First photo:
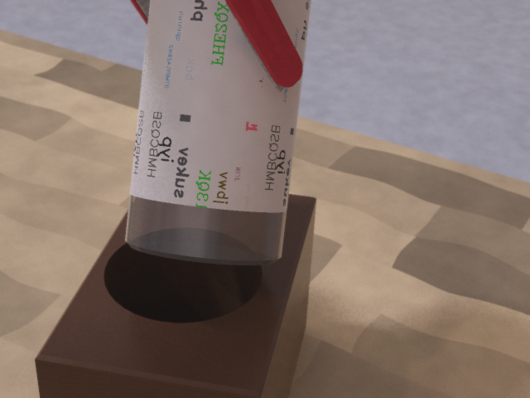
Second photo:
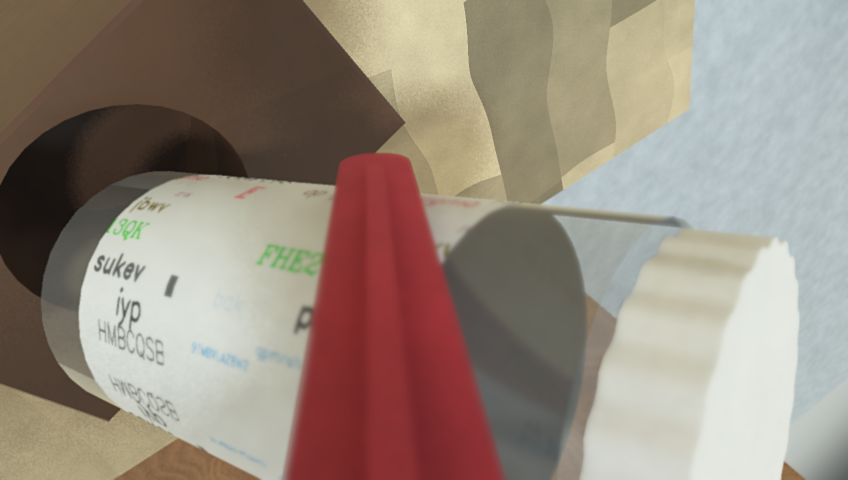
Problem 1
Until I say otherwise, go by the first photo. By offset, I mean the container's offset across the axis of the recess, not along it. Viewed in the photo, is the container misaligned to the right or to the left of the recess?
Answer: Right
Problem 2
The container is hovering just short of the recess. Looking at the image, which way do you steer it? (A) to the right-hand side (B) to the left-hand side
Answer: B
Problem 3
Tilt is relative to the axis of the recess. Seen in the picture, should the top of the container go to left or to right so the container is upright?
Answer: left
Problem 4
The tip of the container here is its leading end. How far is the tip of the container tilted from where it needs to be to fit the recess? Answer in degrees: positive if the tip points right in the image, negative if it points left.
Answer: -7°
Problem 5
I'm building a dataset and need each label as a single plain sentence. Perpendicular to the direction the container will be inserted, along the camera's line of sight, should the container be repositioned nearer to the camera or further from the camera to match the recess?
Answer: It should be repositioned further from the camera.
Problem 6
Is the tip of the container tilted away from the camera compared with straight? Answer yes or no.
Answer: no
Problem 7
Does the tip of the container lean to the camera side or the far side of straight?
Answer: It leans to the camera side, by 28°.
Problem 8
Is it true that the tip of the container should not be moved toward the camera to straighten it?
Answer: Yes
